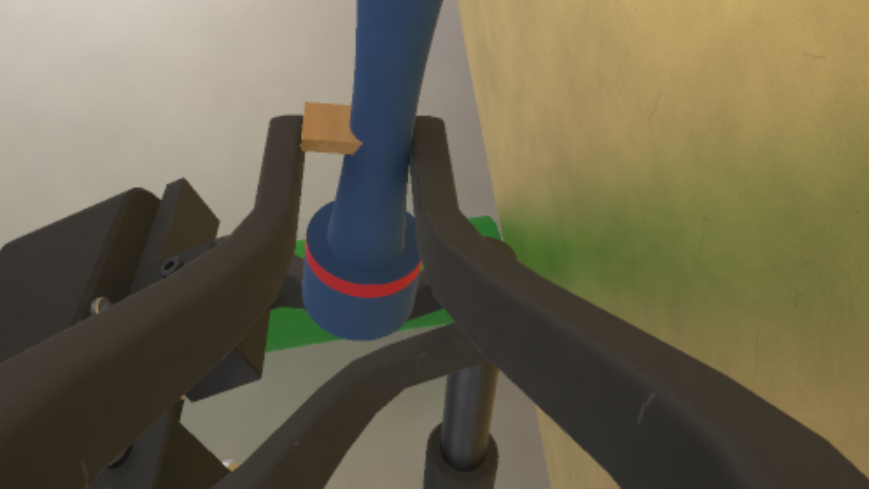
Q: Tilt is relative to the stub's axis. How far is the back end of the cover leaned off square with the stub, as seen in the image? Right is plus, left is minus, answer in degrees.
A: 5°
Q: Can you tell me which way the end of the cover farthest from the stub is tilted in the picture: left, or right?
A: Right
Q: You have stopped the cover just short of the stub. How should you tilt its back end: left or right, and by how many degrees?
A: Left, 5°
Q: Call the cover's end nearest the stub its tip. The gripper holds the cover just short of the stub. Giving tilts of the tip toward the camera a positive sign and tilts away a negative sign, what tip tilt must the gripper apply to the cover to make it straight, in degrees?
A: +2°
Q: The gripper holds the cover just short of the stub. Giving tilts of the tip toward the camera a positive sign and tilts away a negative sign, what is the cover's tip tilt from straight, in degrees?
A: -2°
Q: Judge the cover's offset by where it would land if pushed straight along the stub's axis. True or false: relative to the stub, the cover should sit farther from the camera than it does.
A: True
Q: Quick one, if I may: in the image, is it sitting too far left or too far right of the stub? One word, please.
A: left
